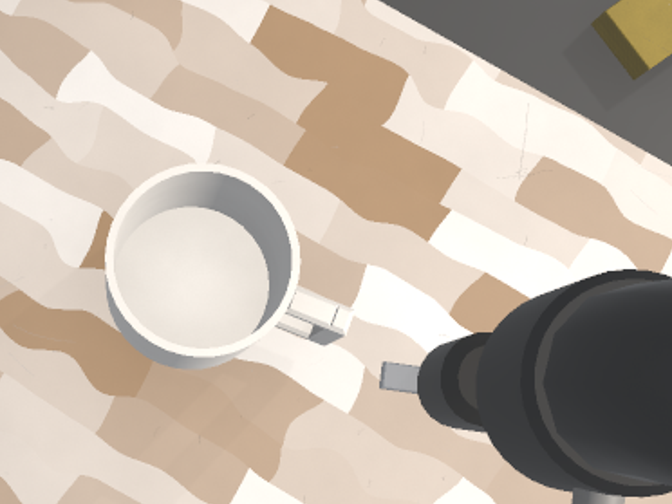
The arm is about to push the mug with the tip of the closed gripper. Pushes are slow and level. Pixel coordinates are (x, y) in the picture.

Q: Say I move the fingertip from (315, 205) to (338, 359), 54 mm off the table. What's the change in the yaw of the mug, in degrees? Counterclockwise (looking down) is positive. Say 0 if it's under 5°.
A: -18
